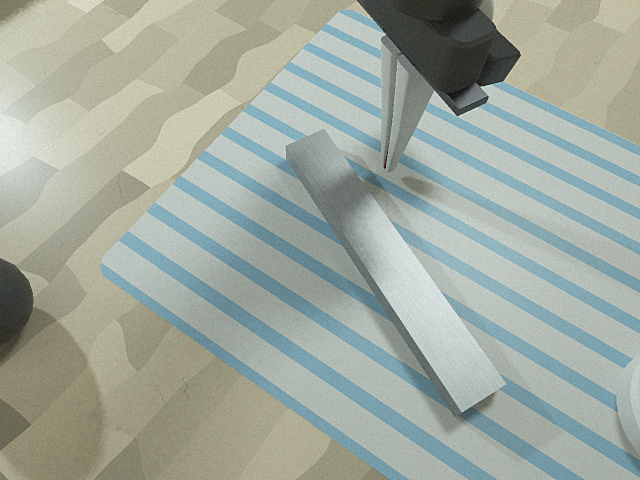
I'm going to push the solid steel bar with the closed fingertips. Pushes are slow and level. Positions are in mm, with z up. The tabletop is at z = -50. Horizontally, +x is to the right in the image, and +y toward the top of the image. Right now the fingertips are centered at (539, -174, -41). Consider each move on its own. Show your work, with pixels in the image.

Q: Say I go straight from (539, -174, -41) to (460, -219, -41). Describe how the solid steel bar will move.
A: Center of mass: (382, 257)
Path: (387, 167) to (288, 214)
Looking along the push, its line passes 66 mm right of the center of mass.
Pushing on the right turns it counterclockwise.
Answer: It slides, and turns counterclockwise by about 25° (seen from above).

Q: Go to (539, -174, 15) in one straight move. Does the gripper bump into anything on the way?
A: Path of the gripper's tip: (387, 167) to (398, 122)
Height above the table: 9 mm to 65 mm
Nothing is in the way.
Answer: No

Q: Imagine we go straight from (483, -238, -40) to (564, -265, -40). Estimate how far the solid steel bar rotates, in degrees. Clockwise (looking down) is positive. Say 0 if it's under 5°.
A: Center of mass: (382, 257)
Path: (317, 236) to (428, 270)
The line of the push goes through the center of mass.
That leaves almost no lever to turn it.
Answer: 0

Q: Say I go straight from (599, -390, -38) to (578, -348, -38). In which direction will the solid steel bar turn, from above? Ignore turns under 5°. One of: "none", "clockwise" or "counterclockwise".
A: Center of mass: (382, 257)
Path: (506, 454) to (463, 385)
The line of the push goes through the center of mass.
That leaves almost no lever to turn it.
Answer: none

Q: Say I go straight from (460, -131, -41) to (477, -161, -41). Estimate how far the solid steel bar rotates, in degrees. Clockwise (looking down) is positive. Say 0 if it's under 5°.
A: Center of mass: (382, 257)
Path: (290, 123) to (310, 152)
The line of the push goes through the center of mass.
That leaves almost no lever to turn it.
Answer: 0

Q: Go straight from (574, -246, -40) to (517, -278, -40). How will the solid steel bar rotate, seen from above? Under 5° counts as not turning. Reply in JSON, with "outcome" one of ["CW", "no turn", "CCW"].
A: Center of mass: (382, 257)
Path: (439, 247) to (365, 286)
Looking along the push, its line passes 14 mm left of the center of mass.
Pushing on the left turns it clockwise.
Answer: {"outcome": "CW"}
